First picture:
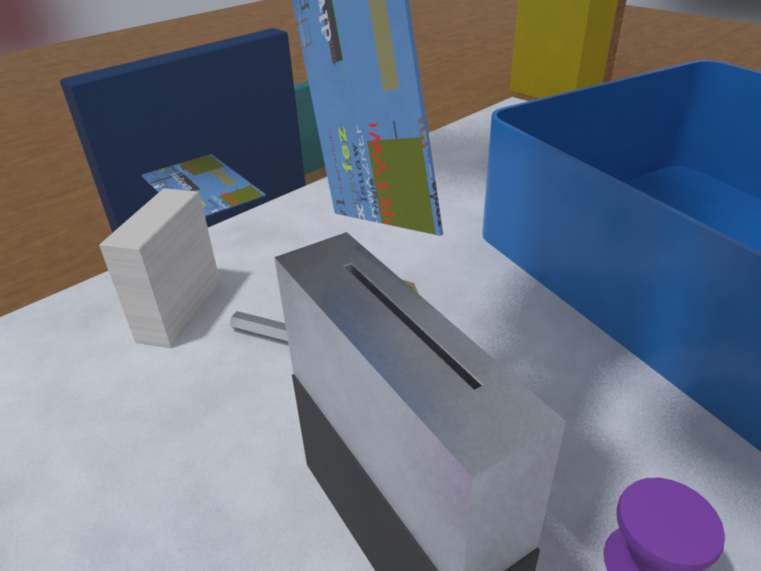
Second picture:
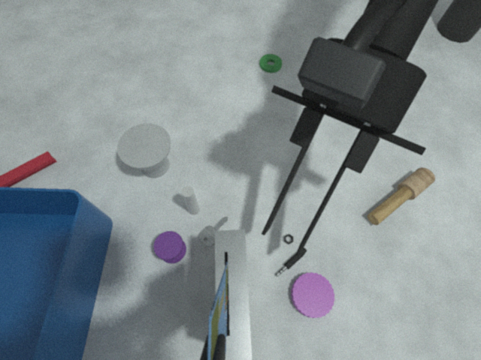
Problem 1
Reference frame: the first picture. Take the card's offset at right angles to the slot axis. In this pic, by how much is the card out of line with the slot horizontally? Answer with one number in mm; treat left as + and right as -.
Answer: +5 mm

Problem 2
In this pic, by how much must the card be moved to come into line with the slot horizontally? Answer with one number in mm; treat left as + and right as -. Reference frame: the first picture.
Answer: -5 mm

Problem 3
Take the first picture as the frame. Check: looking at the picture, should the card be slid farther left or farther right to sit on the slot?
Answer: Farther right

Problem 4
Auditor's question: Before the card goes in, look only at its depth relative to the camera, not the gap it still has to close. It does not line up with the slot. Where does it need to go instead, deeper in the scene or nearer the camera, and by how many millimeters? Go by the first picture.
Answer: Nearer the camera, 9 mm

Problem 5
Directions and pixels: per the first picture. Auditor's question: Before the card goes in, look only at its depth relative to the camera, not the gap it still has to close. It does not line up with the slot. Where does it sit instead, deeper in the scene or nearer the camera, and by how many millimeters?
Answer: Deeper in the scene, 9 mm

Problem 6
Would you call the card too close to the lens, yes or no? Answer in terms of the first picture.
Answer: No

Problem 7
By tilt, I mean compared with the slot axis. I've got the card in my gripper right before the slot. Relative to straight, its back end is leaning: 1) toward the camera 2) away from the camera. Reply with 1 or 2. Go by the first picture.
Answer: 2

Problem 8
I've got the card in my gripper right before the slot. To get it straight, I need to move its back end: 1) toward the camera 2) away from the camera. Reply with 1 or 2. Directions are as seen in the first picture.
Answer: 1

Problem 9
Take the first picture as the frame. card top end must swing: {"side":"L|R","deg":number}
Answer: {"side":"R","deg":8}

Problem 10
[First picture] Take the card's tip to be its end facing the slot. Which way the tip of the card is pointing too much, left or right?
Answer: It points too much to the right.
